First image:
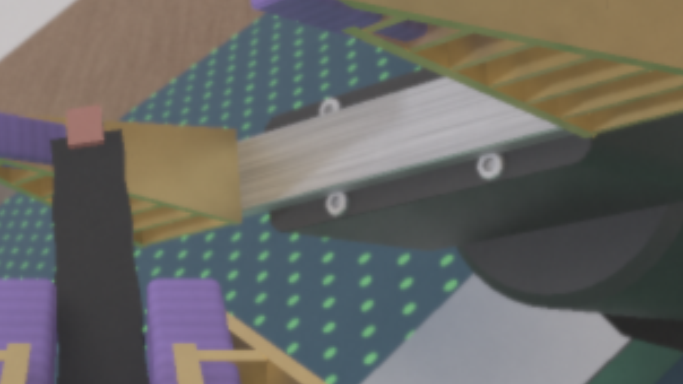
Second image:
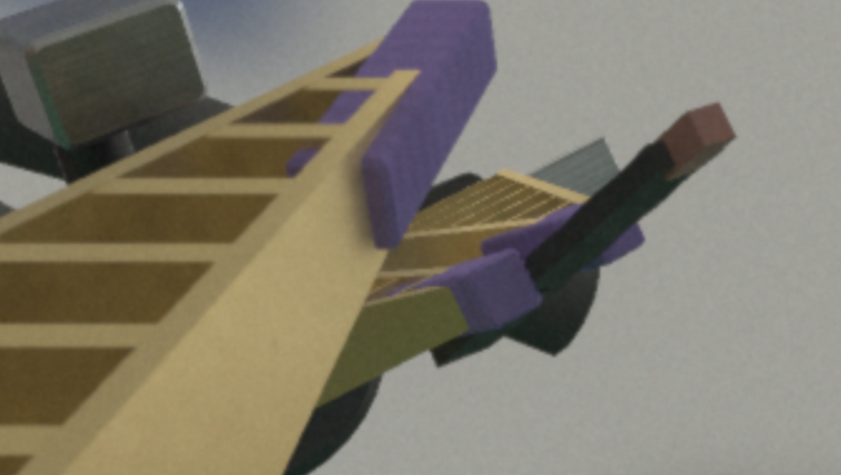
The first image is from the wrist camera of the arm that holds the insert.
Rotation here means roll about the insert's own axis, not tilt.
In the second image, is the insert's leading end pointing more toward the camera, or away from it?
toward
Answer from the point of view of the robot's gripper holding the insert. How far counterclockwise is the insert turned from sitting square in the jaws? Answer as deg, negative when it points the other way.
8
